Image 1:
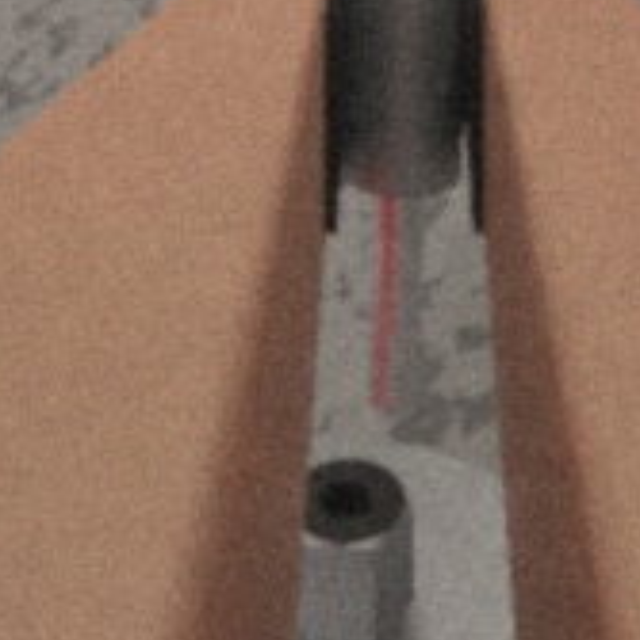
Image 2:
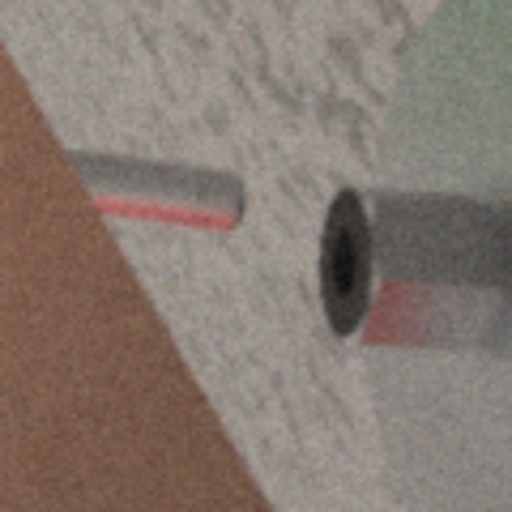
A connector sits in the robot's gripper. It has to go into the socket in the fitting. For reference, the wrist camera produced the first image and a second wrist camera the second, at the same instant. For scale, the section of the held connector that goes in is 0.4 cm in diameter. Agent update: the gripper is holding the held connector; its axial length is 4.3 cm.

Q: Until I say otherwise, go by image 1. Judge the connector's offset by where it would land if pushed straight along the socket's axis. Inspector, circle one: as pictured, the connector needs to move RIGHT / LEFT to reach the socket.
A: Left

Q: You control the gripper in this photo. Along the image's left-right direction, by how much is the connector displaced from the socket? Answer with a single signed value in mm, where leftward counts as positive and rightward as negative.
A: -3.6 mm

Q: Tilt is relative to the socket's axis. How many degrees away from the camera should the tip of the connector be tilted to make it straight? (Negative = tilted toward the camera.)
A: 3.3°

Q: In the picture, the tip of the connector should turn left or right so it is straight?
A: right
